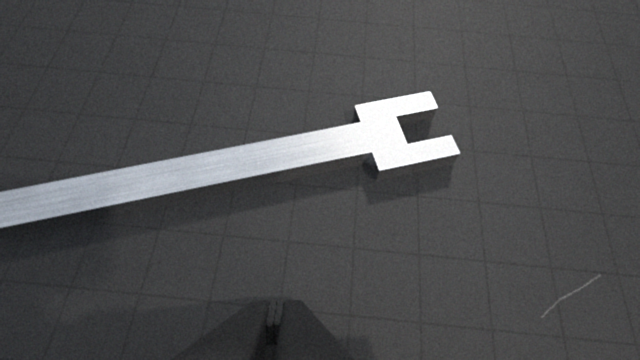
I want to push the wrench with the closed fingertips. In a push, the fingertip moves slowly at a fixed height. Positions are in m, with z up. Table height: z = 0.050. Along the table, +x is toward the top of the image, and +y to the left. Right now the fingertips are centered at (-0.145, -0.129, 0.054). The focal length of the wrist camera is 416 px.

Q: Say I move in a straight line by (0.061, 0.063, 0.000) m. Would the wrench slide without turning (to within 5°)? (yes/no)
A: no

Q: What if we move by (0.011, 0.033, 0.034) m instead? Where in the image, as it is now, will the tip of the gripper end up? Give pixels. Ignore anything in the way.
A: (160, 245)

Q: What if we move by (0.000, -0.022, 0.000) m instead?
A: (340, 309)

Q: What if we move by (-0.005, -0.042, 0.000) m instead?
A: (396, 324)
